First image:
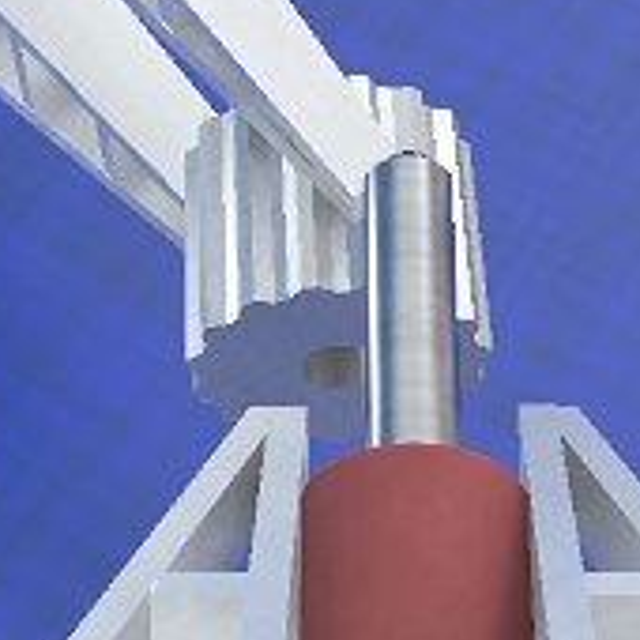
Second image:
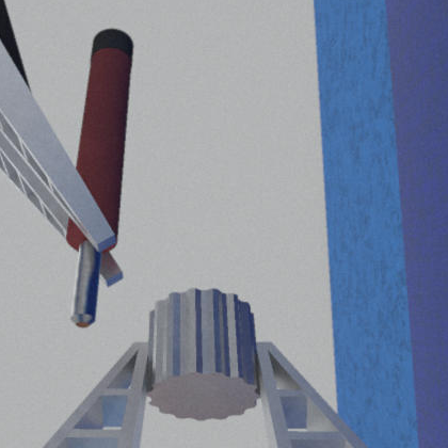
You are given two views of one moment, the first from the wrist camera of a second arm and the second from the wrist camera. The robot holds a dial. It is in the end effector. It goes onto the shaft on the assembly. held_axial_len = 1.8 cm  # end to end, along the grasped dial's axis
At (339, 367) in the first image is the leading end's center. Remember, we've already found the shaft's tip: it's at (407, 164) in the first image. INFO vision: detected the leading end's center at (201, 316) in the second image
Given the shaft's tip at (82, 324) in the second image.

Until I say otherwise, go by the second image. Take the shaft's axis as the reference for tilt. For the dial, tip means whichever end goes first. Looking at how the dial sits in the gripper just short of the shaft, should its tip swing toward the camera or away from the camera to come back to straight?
Its tip should swing 3° toward the camera.

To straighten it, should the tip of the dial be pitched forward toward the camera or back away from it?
The tip should be pitched forward toward the camera.

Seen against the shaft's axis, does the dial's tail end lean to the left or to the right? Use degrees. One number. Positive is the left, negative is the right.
0

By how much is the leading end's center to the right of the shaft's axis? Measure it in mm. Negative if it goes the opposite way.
25

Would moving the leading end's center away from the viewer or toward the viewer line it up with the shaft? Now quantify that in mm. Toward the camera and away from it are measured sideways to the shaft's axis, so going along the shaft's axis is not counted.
Away, 8 mm

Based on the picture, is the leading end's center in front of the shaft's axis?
Yes
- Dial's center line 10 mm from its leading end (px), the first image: (331, 246)
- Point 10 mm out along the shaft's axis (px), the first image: (405, 35)
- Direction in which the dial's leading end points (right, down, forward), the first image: [0.03, 0.74, -0.67]
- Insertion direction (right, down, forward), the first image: [-0.03, 0.75, -0.66]
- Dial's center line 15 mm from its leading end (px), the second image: (202, 385)
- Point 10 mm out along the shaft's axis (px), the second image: (77, 369)
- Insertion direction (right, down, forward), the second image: [0.03, -0.78, 0.62]
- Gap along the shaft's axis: 1 mm
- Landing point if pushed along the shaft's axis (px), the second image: (201, 313)
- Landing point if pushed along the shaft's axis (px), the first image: (339, 377)
